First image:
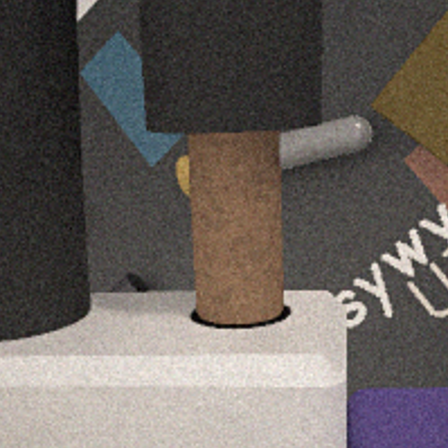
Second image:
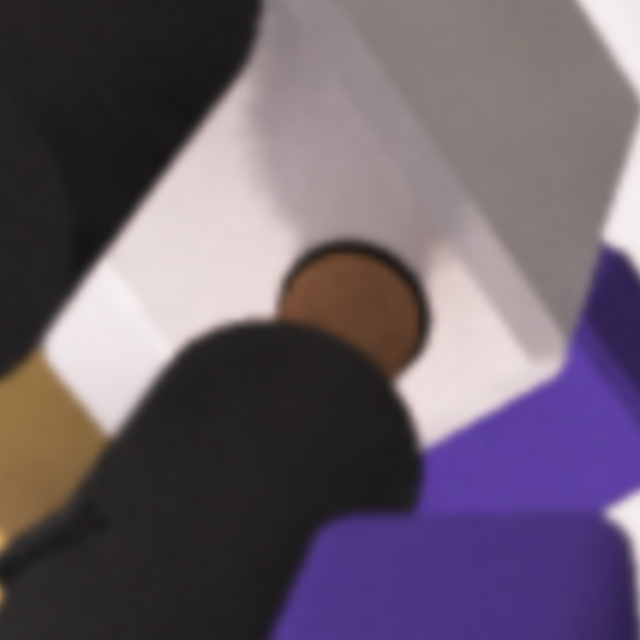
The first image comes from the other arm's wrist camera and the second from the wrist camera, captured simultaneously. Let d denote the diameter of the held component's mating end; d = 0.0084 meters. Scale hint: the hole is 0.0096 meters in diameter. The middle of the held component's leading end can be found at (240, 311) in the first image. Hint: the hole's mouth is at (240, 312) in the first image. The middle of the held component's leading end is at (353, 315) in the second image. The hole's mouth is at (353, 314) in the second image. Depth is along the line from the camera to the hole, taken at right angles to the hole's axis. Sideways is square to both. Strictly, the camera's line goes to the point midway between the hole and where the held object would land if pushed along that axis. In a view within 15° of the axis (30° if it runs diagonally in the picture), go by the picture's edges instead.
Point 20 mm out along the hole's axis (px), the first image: (233, 103)
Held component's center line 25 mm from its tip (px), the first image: (231, 47)
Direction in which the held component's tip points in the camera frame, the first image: [0.01, 0.92, 0.40]
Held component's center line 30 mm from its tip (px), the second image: (220, 571)
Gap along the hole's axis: 0.1 mm
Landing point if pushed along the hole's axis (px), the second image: (353, 314)
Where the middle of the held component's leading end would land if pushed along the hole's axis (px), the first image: (240, 312)
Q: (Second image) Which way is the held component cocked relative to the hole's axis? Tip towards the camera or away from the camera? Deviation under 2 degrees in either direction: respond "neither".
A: neither
